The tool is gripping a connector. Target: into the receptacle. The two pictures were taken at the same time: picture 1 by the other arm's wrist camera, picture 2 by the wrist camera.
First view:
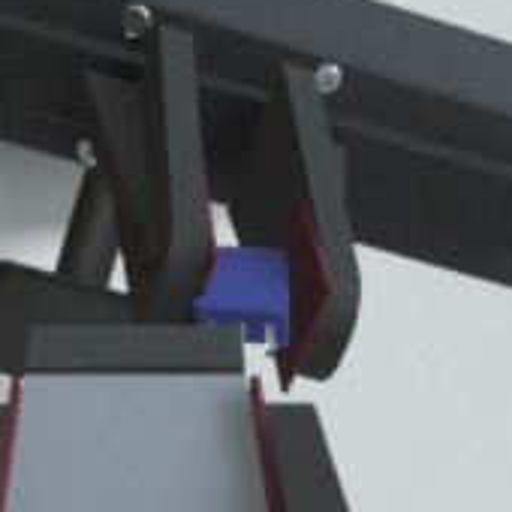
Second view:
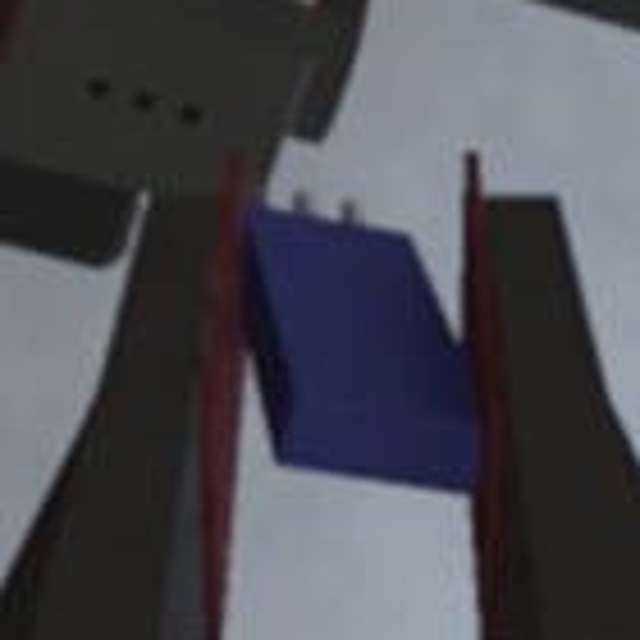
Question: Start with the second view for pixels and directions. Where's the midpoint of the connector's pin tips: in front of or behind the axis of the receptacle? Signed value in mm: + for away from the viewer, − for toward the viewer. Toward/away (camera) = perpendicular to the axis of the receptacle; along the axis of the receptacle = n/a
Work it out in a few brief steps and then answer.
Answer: Tip at (301, 197), receptacle at (143, 102)
Gap along the axis ≈ 9.4 mm
Pushed straight in, it lands at (300, 135)
Its miss has a component of 25.5 px away from the viewer
Scale that way ≈ 12.1 px/mm
Offset = 25.5 / 12.1 = 2.1 mm
Answer: 2.1
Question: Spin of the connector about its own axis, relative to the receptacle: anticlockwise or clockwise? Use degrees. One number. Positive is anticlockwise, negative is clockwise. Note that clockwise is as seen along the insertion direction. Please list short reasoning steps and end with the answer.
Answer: Across its tip, its midline runs from (246, 186) to (356, 207)
Matched to the receptacle, that would run from (247, 184) to (355, 209)
So it's rolled about 3° anticlockwise
Answer: 3
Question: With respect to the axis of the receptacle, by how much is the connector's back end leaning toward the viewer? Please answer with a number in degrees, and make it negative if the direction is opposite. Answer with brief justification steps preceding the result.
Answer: If it were straight, the connector would be seen about 29° from end-on
It's seen about 24° from end-on
Its back end leans 29 - 24 = 5° toward the viewer, so its tip points away from the viewer
Answer: 5
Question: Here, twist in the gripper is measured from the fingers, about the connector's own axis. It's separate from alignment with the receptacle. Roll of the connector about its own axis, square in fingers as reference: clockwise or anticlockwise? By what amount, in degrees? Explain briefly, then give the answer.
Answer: Across its tip, its midline runs from (246, 186) to (356, 207)
Square in the fingers, that would run from (244, 200) to (358, 193)
So it's rolled about 15° clockwise
Answer: Clockwise, 15 degrees
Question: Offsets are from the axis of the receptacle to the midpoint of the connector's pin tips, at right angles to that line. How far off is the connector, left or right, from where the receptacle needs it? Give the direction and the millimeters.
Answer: 11.7 mm right
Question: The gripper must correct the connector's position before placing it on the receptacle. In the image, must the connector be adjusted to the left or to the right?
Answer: To the left
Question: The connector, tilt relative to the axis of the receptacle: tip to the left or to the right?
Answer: Left
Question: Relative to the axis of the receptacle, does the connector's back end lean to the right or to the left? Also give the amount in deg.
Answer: Right, 7 degrees
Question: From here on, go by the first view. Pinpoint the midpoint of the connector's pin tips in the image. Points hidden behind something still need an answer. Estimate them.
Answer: (239, 351)
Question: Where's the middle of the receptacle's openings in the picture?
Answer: (135, 385)
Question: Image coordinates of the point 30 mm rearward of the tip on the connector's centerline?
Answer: (242, 272)
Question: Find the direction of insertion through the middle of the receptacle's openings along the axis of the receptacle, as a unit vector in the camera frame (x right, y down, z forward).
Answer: [-0.01, 0.42, -0.91]
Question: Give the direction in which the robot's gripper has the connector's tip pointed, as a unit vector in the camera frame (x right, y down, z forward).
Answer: [-0.10, 0.30, -0.95]
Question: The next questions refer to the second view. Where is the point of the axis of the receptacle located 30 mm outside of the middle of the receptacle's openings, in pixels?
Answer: (114, 322)
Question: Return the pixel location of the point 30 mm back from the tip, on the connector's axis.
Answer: (372, 404)
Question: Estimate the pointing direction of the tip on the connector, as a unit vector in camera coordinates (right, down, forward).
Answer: [-0.16, -0.28, 0.95]
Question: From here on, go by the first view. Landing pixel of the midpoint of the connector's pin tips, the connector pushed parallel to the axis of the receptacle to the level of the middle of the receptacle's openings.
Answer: (245, 392)
